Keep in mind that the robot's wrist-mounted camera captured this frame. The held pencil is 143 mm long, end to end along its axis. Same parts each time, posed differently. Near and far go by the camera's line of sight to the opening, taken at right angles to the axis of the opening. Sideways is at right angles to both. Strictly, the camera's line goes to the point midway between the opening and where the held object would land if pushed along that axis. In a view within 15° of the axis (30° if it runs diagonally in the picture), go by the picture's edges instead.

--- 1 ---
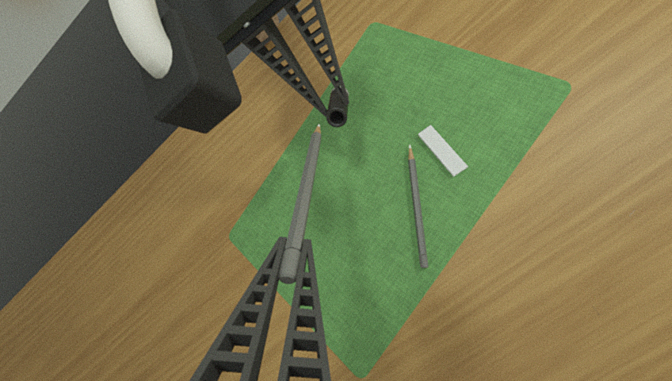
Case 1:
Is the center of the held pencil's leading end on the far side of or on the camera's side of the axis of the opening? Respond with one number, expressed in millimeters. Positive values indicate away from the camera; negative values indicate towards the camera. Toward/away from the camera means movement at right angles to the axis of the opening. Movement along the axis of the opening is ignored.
5.6
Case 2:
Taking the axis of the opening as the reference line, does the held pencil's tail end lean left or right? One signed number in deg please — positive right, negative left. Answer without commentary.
1
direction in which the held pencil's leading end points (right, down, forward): [0.04, -0.67, 0.74]

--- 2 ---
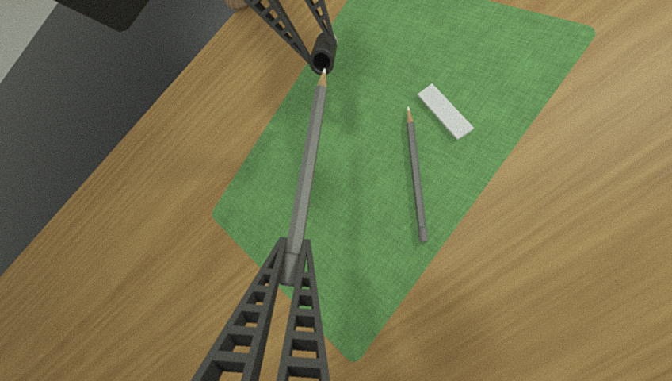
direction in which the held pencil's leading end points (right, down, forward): [0.10, -0.90, 0.42]

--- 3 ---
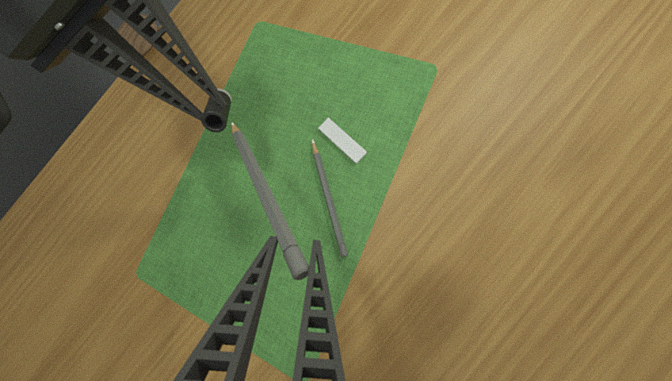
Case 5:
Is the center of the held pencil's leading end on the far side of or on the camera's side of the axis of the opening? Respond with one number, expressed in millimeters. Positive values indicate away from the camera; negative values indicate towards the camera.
-9.1
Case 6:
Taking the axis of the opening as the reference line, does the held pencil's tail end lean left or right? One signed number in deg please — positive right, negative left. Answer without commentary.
15
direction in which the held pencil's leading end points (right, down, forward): [-0.48, -0.64, 0.60]
